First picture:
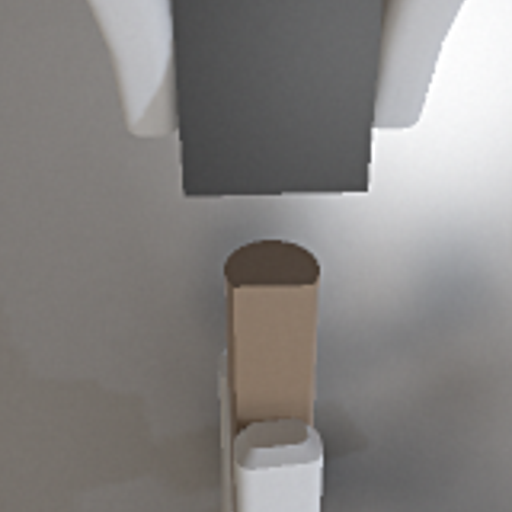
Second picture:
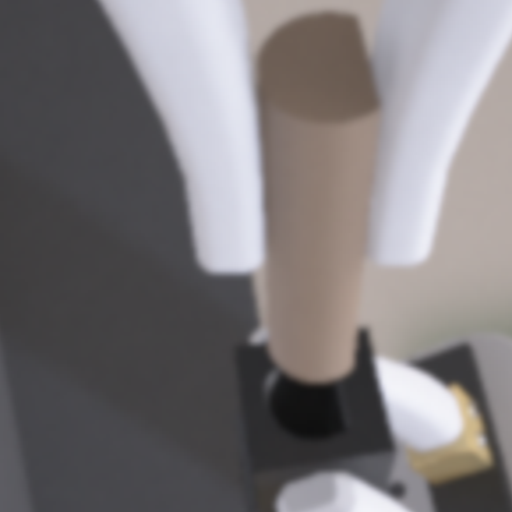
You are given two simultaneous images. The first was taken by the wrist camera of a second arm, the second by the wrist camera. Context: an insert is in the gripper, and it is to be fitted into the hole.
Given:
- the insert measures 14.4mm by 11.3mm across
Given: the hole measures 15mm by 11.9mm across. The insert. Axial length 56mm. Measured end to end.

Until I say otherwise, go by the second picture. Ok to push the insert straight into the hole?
Yes. It's lined up and straight, so guide it straight in.
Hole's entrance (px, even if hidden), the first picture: [271, 146]
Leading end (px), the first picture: [271, 268]
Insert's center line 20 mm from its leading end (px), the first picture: [271, 364]
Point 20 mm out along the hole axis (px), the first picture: [270, 261]
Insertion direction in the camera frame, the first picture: [-0.03, -0.81, -0.59]
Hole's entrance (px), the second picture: [313, 397]
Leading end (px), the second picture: [316, 337]
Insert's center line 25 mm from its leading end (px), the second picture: [320, 243]
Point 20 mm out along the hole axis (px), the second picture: [315, 340]
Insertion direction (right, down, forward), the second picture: [0.04, 0.44, 0.90]
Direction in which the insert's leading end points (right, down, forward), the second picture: [0.04, 0.44, 0.90]
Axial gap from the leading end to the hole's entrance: 21 mm
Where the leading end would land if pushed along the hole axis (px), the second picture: [314, 397]
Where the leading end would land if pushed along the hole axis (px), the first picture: [272, 147]
